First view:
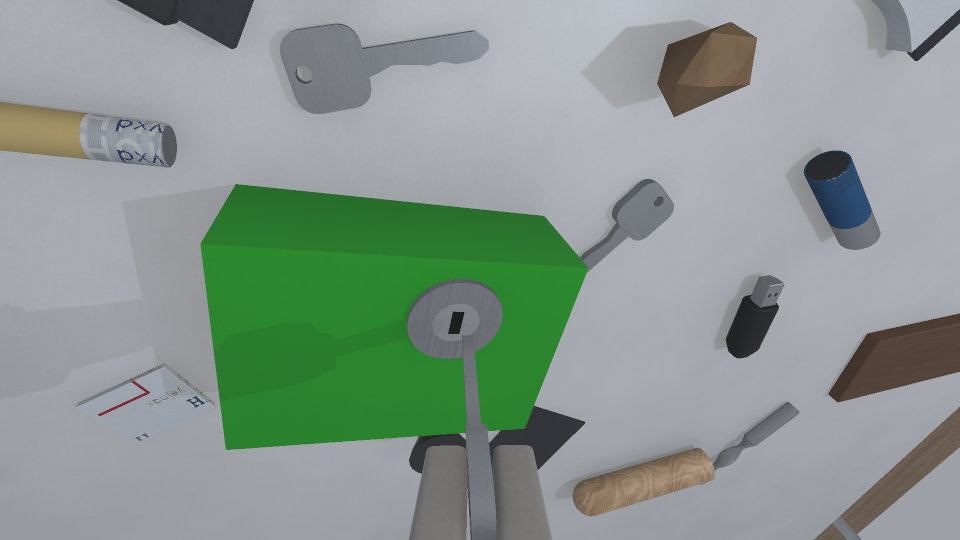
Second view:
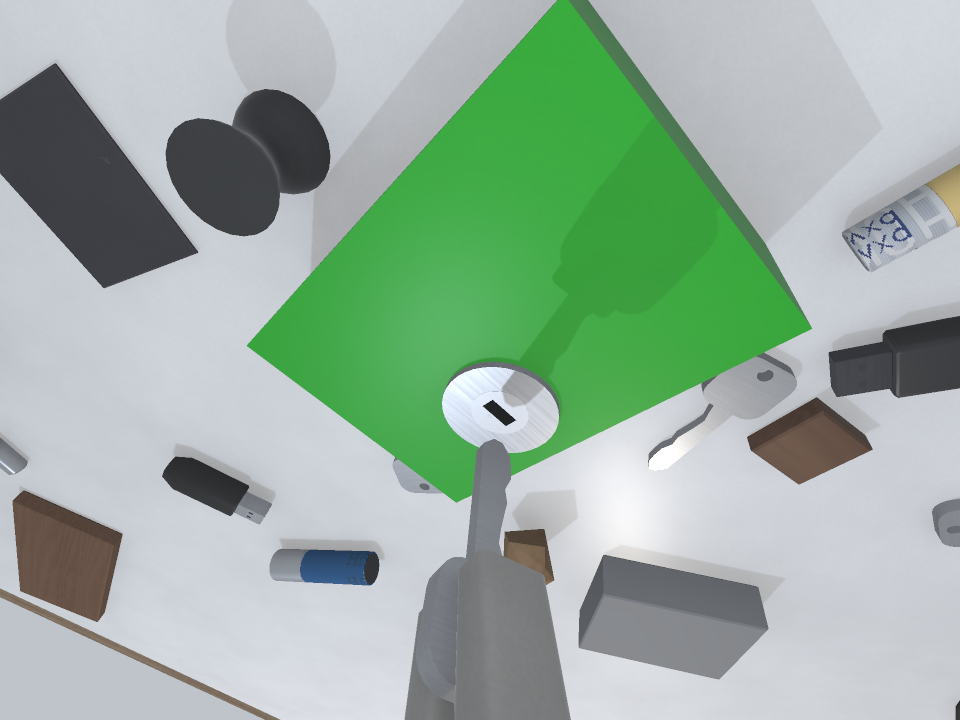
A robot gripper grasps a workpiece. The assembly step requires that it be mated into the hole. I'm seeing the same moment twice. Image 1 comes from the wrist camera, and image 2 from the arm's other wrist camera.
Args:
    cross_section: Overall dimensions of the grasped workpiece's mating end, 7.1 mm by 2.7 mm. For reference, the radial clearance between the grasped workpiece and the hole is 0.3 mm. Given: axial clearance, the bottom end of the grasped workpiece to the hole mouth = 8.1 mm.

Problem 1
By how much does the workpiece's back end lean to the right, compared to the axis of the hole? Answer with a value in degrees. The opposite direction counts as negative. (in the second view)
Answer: +6
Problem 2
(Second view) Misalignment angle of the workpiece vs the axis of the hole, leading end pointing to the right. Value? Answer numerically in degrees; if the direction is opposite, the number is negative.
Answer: -6
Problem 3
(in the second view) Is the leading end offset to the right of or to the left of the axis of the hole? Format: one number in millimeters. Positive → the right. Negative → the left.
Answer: +0.5
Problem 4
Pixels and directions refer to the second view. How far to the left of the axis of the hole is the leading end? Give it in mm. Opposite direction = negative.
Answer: -0.5
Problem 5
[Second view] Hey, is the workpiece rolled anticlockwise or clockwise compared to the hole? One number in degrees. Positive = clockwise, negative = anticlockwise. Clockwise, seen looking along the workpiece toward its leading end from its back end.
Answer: -12
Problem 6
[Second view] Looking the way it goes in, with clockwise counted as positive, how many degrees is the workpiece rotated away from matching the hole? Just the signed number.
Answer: -12
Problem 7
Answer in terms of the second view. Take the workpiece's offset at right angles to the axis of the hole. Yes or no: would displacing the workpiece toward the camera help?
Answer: Yes
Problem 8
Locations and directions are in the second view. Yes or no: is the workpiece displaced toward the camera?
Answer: No
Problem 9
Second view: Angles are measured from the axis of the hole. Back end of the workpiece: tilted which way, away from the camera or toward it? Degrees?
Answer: Toward the camera, 8°
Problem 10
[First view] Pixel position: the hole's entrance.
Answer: (456, 322)
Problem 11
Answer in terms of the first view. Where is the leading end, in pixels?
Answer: (467, 338)
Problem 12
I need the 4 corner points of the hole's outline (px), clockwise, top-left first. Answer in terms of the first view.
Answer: (452, 311), (464, 311), (459, 333), (447, 333)
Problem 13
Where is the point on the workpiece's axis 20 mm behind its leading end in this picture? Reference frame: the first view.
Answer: (471, 398)
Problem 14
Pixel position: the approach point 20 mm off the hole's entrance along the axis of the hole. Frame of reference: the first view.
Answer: (473, 376)
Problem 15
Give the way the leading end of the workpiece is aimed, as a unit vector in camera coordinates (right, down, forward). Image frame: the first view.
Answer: [-0.08, -0.52, 0.85]
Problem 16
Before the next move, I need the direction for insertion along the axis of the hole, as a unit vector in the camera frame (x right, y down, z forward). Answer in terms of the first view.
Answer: [-0.24, -0.53, 0.81]
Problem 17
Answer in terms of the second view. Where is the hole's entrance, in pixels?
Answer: (499, 413)
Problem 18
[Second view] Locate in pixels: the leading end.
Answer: (494, 444)
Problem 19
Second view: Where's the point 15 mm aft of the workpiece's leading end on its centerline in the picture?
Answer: (492, 497)
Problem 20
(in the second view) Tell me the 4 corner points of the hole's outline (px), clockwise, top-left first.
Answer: (482, 405), (492, 399), (516, 420), (505, 426)
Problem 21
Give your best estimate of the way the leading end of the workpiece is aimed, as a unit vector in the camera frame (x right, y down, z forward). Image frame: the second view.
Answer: [0.06, -0.52, 0.85]
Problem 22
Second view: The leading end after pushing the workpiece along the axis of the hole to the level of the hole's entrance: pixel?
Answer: (500, 418)
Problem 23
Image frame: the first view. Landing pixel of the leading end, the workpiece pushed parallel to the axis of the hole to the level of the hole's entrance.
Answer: (460, 318)
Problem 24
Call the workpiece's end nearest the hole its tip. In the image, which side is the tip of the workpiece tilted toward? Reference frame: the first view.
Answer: Right
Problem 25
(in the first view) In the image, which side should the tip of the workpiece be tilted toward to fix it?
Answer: Left
